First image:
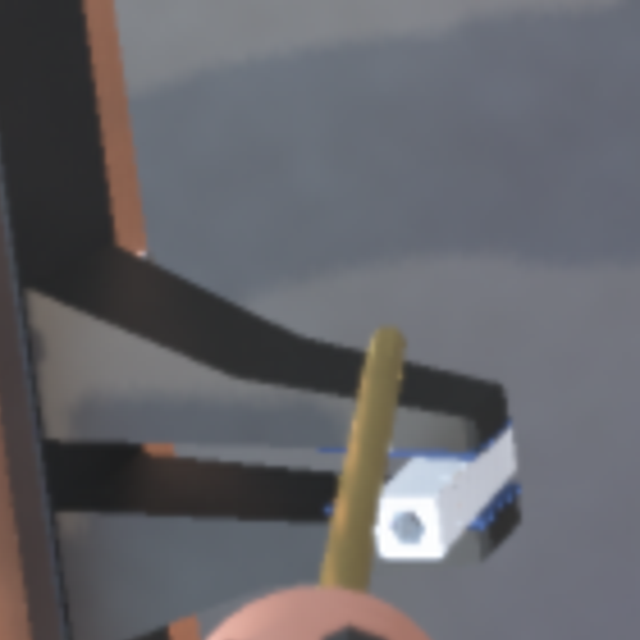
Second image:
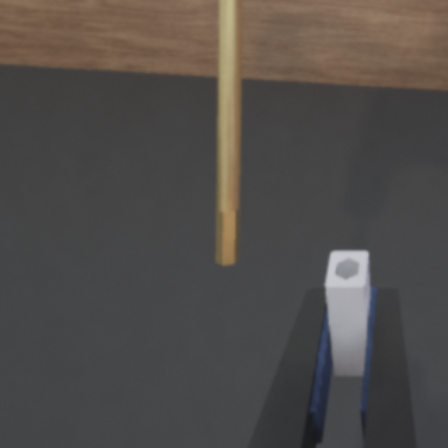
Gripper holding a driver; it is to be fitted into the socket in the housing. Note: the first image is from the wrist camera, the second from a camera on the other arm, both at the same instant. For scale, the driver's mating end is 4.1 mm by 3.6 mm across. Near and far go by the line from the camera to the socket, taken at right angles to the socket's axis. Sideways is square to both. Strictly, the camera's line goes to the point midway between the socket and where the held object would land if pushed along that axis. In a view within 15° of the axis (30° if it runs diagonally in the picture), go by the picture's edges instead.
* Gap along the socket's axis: 0.8 mm
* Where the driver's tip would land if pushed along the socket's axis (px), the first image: [391, 339]
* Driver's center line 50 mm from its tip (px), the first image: [351, 544]
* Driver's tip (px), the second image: [227, 261]

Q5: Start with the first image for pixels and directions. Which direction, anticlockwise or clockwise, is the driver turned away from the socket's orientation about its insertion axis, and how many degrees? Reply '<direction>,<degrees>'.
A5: clockwise,7

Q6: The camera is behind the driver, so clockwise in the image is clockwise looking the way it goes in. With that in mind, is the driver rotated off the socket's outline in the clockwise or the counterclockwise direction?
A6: It's rotated off in the clockwise direction.
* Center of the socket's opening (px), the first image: [407, 527]
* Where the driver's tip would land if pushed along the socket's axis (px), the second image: [228, 264]

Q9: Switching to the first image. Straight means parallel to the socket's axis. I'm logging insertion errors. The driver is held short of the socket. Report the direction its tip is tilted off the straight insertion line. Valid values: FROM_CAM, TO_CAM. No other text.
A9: FROM_CAM

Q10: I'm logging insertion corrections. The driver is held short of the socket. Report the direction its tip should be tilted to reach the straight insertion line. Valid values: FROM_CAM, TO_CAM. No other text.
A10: TO_CAM
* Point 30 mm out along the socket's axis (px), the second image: [337, 134]
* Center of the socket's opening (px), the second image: [347, 268]
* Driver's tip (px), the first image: [388, 341]

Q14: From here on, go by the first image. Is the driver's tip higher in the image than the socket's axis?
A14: Yes

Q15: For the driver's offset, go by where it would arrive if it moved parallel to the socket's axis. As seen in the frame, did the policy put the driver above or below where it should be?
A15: Above

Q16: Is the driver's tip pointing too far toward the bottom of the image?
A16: No

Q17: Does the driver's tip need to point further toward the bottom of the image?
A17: Yes

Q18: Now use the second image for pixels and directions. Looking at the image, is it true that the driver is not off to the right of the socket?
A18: Yes
